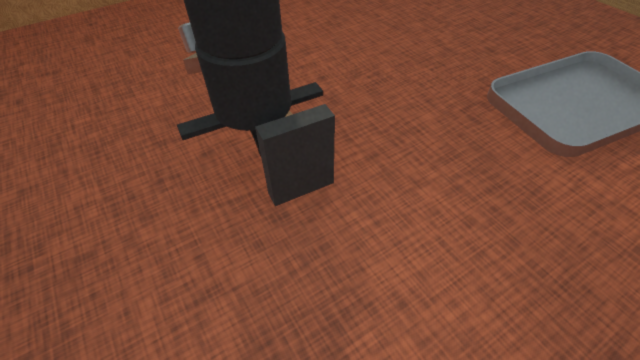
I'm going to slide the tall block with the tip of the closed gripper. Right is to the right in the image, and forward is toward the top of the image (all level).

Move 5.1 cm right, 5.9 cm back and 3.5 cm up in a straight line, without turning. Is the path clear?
No.
